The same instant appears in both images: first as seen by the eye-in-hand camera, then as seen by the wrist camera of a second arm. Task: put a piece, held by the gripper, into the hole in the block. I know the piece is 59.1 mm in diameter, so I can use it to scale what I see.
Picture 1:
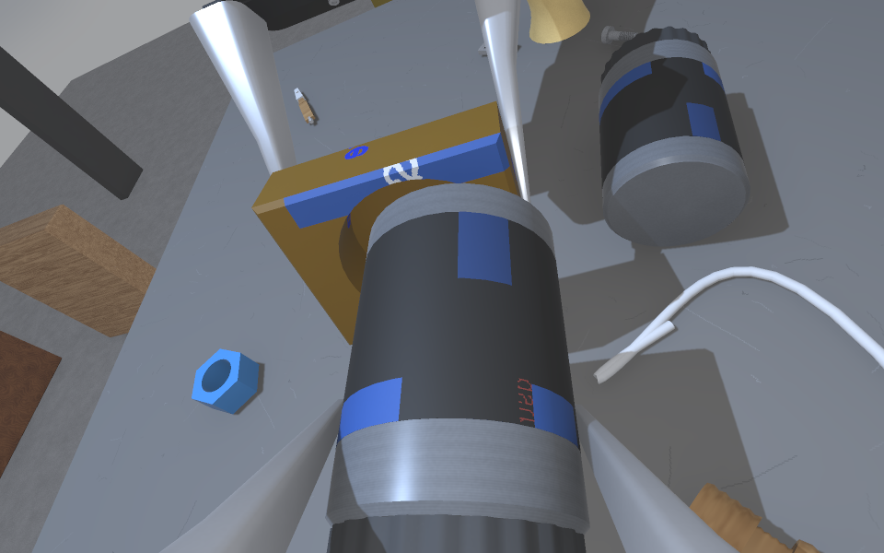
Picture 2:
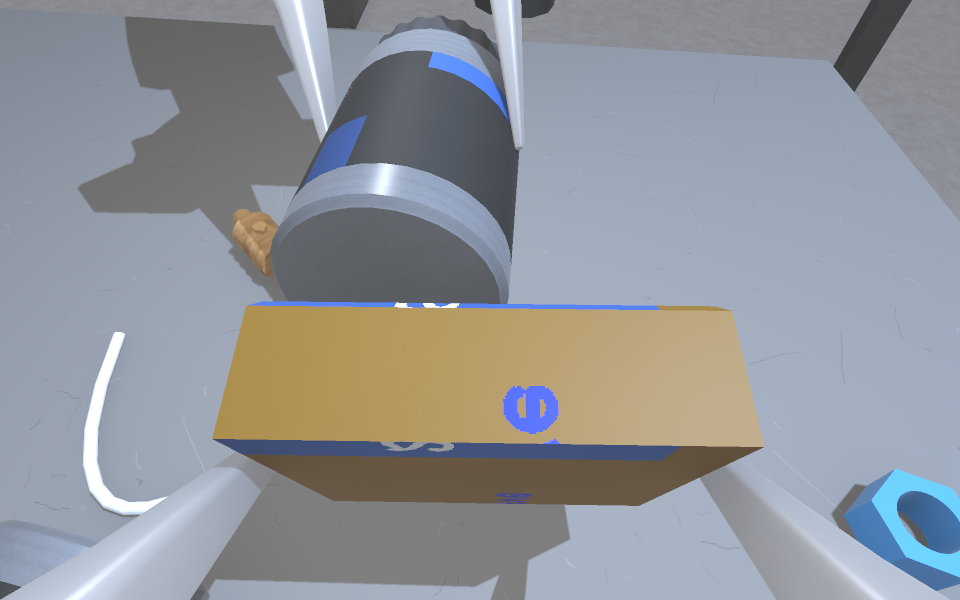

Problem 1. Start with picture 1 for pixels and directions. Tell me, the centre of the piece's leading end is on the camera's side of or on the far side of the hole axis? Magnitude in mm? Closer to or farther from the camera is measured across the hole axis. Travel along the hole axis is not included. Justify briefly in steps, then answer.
Picture 1: leading end at [460, 245], hole at [429, 258]
Picture 2: leading end at [388, 295], hole at [457, 371]
Let g be the gap along the axis, d the offset away from picture 1's camera, and s the offset to the right in picture 1
s ≈ 10.8 mm
In picture 1 it looks -5.2 mm out along the axis: 0.64 g + 0.77 d - 0.04 s = -5.2
In picture 2 it looks 18.2 mm out along the axis: 0.94 g - 0.32 d - 0.15 s = 18.2
Solving: g = 14.8 mm, d = -18.5 mm
So: Camera's side, 18.5 mm
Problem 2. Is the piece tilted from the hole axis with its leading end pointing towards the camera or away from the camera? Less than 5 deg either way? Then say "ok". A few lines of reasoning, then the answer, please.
If it were straight, the piece would be seen about 38° from end-on
It's seen about 51° from end-on
Its back end leans 51 - 38 = 13° away from the camera, so its leading end points towards the camera
So: Towards
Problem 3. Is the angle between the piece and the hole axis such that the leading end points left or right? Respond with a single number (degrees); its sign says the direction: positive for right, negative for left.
-1
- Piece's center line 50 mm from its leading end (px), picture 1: [458, 390]
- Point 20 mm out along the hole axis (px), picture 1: [425, 295]
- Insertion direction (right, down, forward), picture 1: [0.04, -0.67, 0.74]
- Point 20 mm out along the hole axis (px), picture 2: [459, 302]
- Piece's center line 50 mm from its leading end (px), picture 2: [421, 173]
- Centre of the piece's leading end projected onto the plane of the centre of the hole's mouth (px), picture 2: [382, 350]
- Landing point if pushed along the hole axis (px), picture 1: [461, 219]
